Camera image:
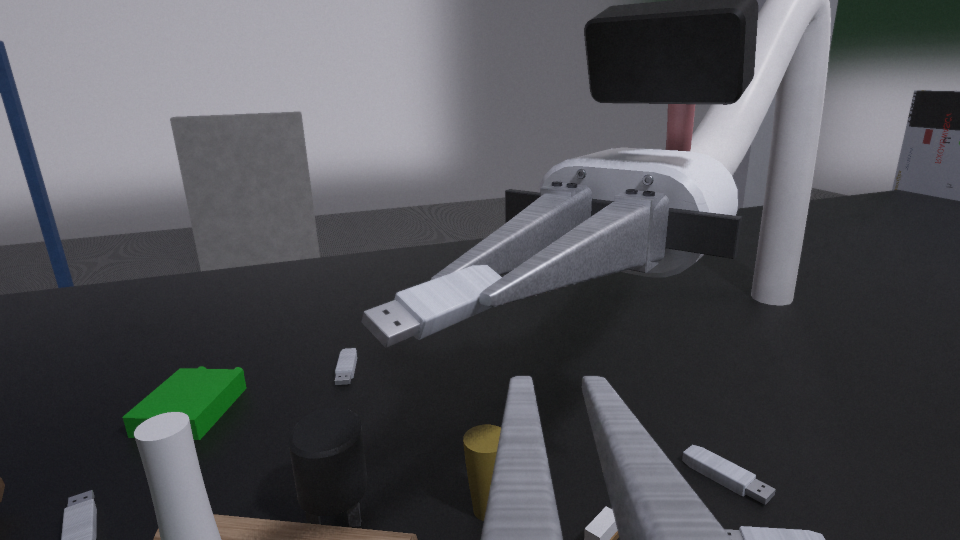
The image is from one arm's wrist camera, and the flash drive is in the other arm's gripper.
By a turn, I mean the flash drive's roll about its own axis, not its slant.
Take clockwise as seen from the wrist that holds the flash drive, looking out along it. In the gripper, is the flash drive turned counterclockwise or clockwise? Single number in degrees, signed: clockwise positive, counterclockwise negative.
-24.1
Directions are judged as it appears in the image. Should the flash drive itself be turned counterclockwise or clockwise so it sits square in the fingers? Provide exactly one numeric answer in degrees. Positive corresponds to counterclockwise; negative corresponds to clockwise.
24.1
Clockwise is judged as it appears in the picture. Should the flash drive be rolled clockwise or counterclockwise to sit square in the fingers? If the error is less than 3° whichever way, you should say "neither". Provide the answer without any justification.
counterclockwise
